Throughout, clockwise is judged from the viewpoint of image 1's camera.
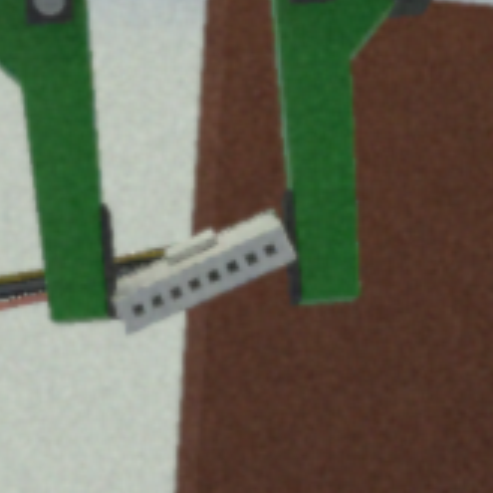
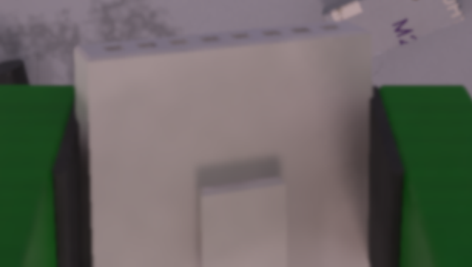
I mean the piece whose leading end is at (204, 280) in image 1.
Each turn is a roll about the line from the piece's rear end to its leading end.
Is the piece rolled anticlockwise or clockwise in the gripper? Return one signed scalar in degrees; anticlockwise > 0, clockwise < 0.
20
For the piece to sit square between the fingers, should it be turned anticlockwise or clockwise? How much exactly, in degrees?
20 deg clockwise
